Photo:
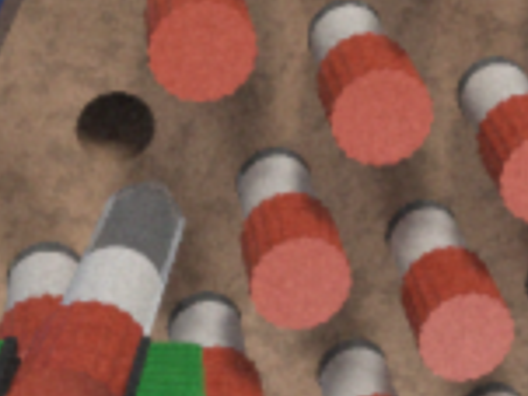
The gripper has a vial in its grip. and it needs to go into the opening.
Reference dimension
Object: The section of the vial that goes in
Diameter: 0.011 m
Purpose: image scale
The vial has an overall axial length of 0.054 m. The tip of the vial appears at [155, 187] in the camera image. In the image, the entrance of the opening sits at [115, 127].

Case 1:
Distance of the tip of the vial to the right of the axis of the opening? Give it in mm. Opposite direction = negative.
+5
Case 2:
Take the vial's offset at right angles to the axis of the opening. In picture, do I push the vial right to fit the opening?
No
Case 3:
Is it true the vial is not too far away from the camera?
No
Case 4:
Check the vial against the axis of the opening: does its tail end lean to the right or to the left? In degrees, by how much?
13° left
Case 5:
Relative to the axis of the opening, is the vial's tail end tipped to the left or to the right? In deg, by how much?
13° left
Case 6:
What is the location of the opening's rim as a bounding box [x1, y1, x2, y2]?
[75, 91, 155, 163]
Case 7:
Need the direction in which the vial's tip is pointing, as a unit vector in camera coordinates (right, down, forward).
[0.00, -0.27, 0.96]
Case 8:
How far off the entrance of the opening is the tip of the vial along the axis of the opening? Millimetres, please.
12 mm
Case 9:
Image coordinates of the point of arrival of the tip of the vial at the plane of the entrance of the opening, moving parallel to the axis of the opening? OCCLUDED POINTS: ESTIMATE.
[151, 149]
